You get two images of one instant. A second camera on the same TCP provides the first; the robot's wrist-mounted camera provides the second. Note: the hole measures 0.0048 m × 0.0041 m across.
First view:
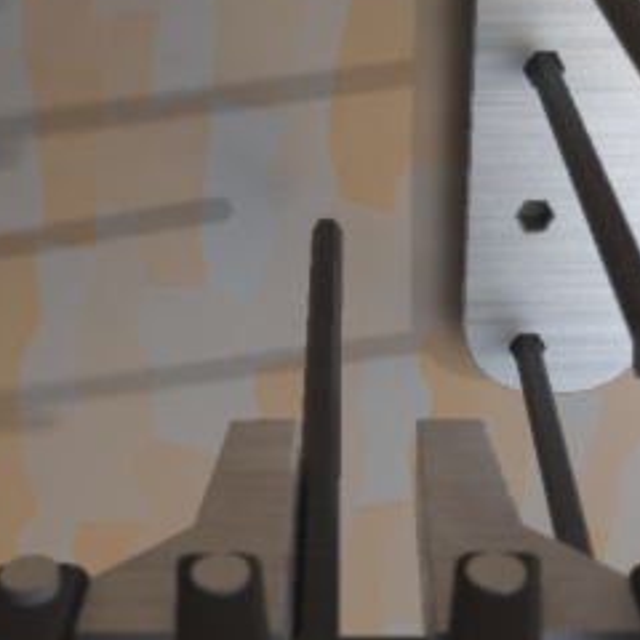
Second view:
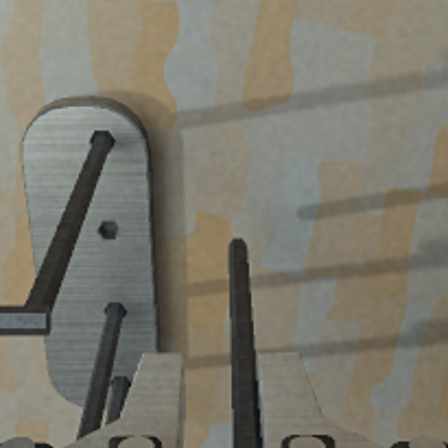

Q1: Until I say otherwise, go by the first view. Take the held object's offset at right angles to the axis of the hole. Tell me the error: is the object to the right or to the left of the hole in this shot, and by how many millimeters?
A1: To the left, 28.1 millimeters
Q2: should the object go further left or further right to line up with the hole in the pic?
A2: further right
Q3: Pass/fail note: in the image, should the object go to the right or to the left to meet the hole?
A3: To the right
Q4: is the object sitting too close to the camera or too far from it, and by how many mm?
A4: too close to the camera, 5.0 mm
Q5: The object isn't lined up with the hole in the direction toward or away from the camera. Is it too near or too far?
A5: Too near
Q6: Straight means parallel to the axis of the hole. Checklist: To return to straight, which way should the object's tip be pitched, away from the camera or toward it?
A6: The tip should be pitched 2.1° away from the camera.
